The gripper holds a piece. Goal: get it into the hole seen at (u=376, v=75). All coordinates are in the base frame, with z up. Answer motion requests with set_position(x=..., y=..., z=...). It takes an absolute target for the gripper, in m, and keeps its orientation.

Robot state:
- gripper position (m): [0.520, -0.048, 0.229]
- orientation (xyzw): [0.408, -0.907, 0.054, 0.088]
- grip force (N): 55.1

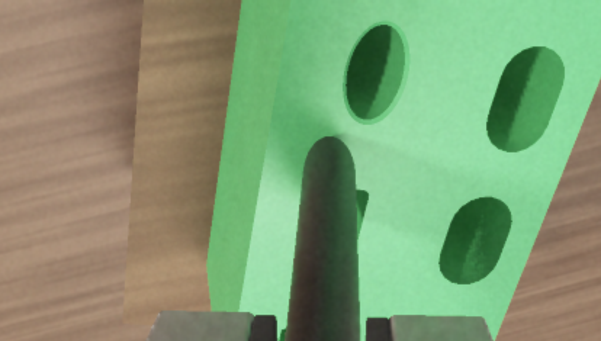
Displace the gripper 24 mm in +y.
set_position(x=0.520, y=-0.024, z=0.229)
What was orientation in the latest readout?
[0.408, -0.907, 0.054, 0.088]
